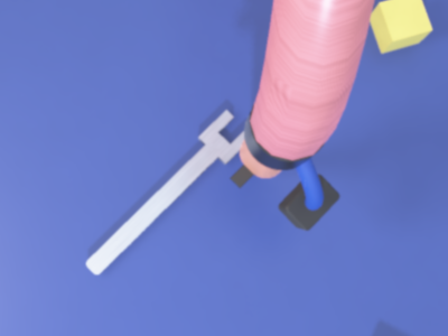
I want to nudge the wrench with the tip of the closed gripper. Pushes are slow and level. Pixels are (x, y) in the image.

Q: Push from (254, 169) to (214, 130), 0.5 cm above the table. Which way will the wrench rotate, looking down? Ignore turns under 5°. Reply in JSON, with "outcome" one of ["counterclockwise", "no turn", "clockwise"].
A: {"outcome": "counterclockwise"}
